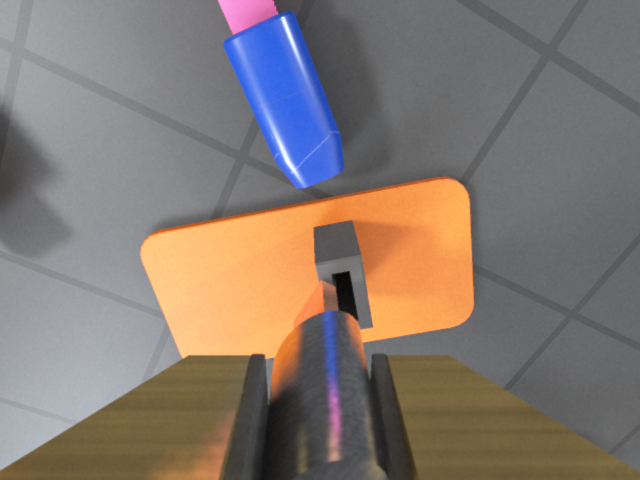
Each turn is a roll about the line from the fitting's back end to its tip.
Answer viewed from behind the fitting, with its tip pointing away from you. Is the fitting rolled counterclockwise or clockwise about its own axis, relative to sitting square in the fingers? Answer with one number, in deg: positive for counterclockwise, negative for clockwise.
-31
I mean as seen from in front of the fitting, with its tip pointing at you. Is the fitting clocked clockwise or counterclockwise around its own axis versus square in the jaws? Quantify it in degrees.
counterclockwise, 31°
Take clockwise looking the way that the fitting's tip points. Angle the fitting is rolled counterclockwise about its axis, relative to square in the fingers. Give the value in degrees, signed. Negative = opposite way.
-31
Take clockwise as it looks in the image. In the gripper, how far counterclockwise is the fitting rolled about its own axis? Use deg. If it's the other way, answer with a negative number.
-31
